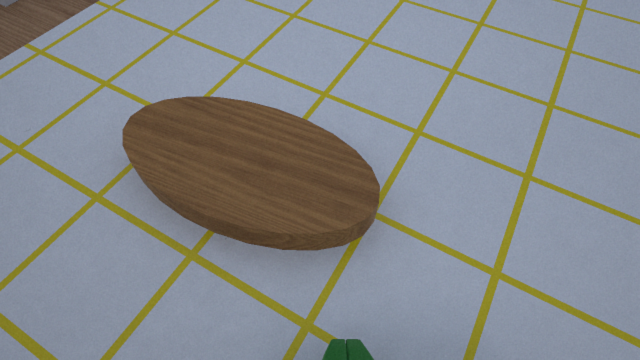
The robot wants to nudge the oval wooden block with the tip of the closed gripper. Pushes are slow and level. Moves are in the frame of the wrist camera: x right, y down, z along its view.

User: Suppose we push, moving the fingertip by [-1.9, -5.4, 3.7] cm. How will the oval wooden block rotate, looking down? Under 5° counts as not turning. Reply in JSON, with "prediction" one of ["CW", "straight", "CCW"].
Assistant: {"prediction": "CCW"}

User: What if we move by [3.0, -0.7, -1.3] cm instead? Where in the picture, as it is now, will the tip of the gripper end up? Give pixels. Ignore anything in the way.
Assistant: [443, 337]

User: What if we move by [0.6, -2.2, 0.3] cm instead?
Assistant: [361, 277]

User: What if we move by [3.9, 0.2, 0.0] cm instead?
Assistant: [458, 350]
